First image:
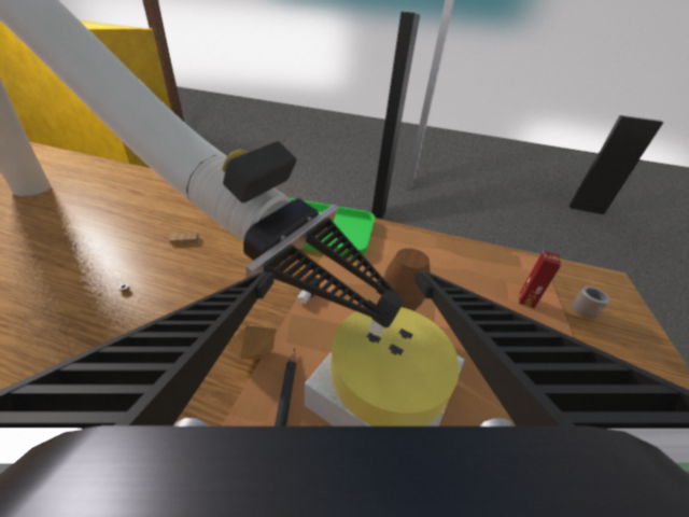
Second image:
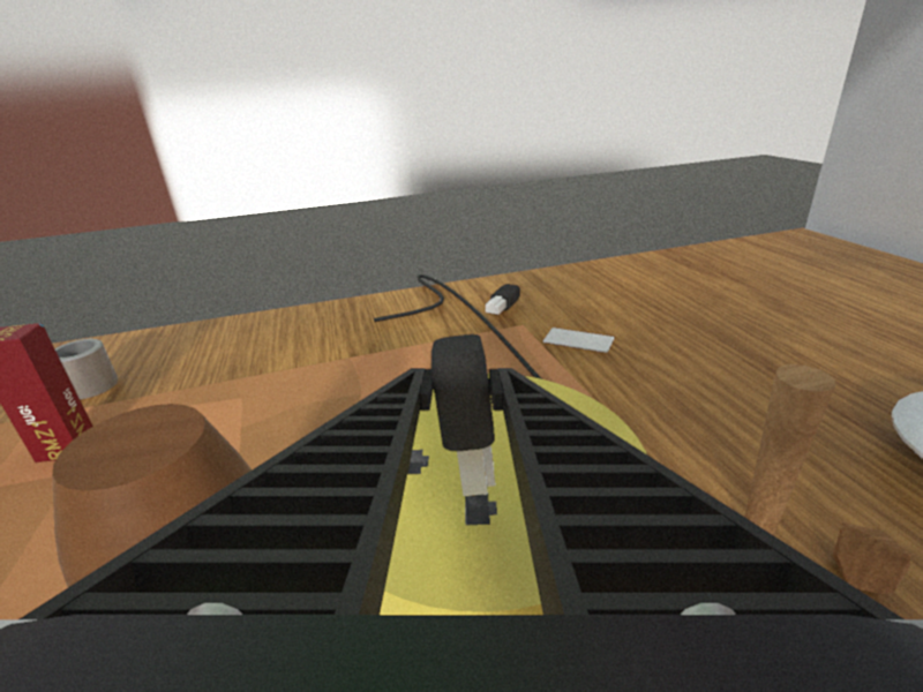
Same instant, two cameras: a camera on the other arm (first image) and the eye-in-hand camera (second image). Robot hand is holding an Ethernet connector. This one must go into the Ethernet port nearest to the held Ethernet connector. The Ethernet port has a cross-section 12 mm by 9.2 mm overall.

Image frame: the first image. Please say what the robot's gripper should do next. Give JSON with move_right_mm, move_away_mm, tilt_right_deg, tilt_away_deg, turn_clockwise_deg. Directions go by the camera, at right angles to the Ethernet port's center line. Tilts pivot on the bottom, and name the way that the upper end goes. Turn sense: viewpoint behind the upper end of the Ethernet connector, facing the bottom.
{"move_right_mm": -0.1, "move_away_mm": 0.0, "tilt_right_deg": -11, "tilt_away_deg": 0, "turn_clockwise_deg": 0}
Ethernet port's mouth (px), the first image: [373, 337]
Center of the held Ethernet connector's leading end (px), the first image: [375, 330]
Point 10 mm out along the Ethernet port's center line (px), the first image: [375, 329]
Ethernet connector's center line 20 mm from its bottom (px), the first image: [383, 315]
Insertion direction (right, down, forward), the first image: [-0.08, 0.80, 0.60]
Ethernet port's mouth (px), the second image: [477, 508]
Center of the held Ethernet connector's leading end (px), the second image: [475, 483]
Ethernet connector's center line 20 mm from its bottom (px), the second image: [466, 418]
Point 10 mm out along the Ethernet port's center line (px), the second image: [475, 482]
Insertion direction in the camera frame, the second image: [0.06, 0.88, 0.47]
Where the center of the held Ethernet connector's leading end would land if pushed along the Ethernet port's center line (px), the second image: [477, 508]
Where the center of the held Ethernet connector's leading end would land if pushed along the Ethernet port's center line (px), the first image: [374, 337]
